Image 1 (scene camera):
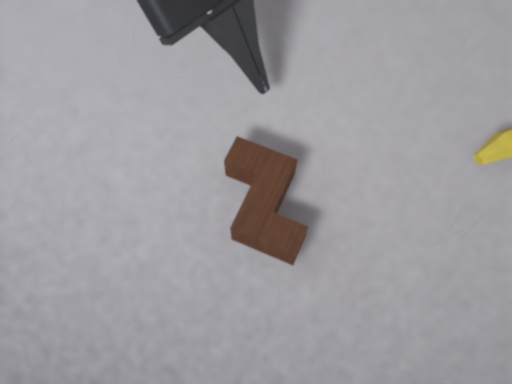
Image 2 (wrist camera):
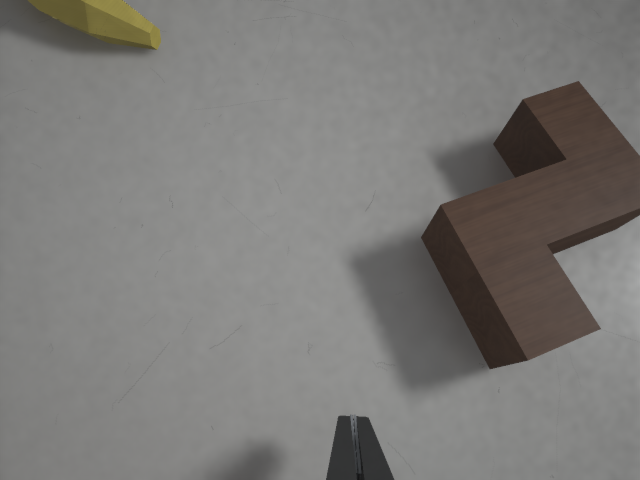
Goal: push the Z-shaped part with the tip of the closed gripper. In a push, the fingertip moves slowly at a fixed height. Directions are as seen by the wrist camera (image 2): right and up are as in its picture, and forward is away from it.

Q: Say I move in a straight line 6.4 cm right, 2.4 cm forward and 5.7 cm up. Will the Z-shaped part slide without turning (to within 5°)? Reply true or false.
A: true

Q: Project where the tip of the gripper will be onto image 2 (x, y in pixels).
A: (534, 223)

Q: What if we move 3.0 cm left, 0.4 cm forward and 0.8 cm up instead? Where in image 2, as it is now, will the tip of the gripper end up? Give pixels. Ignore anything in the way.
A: (249, 388)
